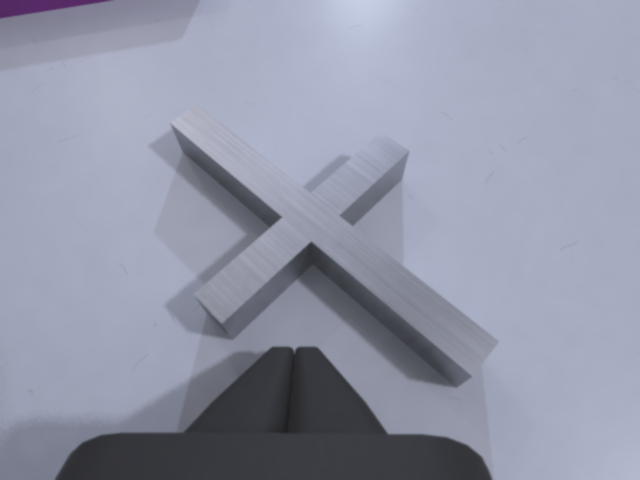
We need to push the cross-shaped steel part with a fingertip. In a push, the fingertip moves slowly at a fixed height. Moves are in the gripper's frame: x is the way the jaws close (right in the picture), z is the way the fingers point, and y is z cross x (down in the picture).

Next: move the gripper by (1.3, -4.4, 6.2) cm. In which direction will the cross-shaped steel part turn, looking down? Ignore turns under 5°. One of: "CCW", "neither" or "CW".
CCW
